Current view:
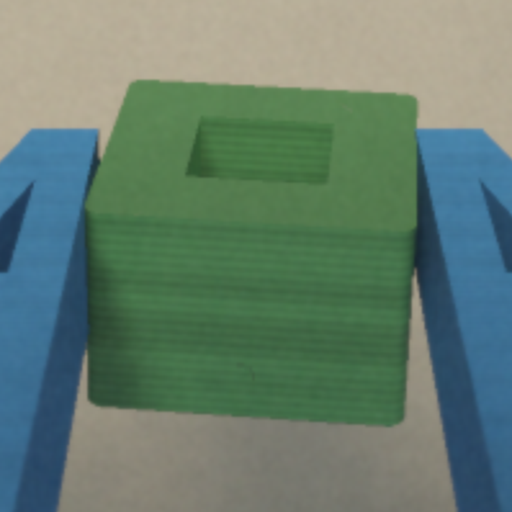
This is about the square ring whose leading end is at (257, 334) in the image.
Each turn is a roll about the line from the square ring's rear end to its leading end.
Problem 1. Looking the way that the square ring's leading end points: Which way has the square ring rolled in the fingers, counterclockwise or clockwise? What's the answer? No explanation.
Clockwise
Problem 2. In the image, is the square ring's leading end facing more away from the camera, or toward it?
Away
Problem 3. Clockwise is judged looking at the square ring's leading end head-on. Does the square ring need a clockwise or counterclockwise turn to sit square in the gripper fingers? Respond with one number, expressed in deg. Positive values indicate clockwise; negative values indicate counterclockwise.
5
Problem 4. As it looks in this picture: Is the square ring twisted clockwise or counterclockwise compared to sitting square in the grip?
Clockwise
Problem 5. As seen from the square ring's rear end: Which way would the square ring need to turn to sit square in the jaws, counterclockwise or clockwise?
Counterclockwise
